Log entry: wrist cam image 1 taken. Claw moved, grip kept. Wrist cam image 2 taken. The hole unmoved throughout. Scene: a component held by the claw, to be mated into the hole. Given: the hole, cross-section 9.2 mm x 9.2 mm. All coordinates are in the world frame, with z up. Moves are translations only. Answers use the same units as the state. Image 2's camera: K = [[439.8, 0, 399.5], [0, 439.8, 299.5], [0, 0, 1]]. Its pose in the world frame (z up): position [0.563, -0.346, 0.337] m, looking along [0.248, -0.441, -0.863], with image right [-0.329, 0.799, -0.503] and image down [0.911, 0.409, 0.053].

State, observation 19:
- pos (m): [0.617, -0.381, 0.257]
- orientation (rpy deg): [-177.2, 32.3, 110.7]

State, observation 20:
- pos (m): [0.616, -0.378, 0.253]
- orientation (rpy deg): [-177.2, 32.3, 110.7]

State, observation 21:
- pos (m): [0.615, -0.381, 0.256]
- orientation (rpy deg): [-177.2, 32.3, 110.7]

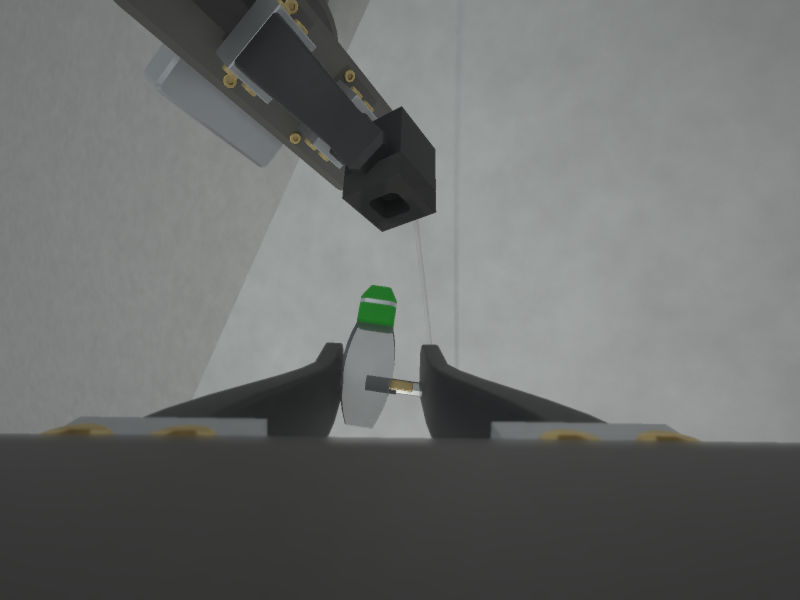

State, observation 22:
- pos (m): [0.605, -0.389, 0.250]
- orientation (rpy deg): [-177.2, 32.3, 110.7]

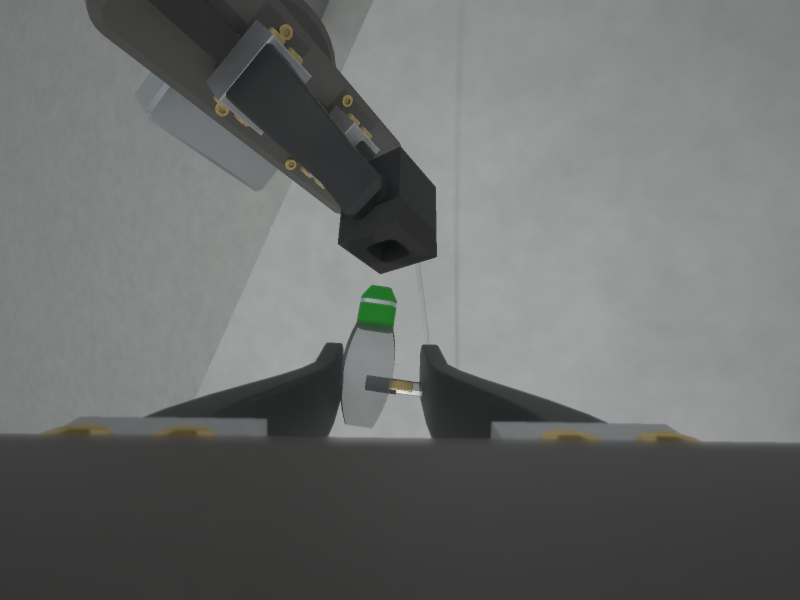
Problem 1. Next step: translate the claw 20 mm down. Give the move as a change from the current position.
[0.000, 0.000, -0.020]
